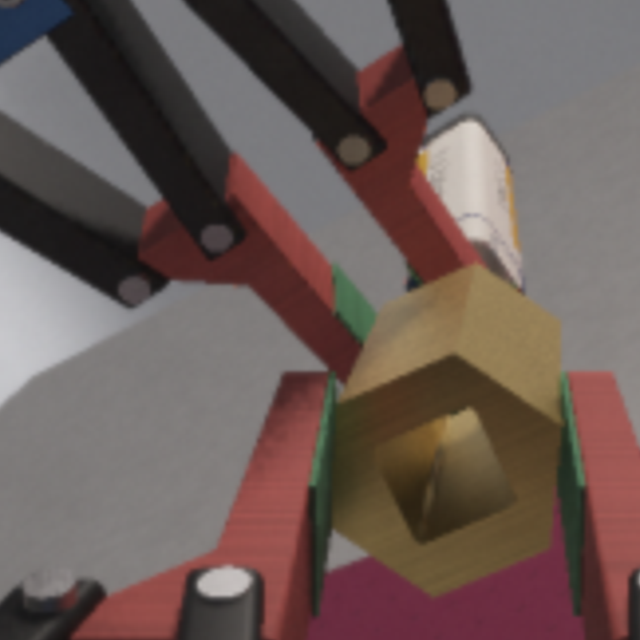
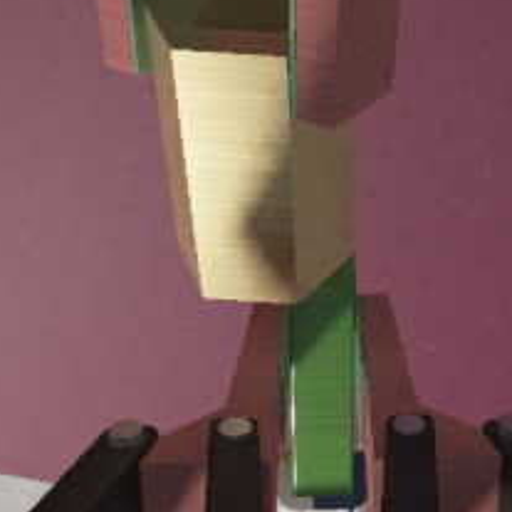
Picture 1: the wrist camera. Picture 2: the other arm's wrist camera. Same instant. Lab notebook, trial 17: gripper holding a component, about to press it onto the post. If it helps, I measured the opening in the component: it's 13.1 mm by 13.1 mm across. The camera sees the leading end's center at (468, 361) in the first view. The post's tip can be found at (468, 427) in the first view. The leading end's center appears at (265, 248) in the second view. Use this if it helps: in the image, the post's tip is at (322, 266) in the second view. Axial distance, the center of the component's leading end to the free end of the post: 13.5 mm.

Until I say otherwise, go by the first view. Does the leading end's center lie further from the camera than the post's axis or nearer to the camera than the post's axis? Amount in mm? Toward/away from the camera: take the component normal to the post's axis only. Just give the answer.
Nearer, 17.6 mm
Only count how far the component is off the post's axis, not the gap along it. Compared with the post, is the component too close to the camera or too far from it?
Too close
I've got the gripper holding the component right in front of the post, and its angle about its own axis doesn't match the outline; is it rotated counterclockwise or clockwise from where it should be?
It's rotated 7.9° clockwise from where it should be.
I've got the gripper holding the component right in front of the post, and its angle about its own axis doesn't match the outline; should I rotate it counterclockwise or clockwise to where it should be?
Rotate it 7.9° counterclockwise.
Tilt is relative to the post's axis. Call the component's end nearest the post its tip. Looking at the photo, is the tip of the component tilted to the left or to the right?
To the right.
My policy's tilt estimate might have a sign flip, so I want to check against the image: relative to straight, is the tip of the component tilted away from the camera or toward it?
The tip is tilted away from the camera.
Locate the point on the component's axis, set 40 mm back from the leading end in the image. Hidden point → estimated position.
(446, 463)
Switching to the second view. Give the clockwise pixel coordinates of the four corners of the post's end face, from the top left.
(289, 248), (354, 247), (356, 284), (287, 285)
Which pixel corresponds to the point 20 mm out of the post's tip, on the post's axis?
(321, 172)
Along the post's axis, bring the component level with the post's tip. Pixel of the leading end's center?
(267, 313)
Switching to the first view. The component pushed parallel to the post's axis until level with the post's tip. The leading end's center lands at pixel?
(467, 324)
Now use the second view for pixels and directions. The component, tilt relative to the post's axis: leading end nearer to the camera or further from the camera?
Further
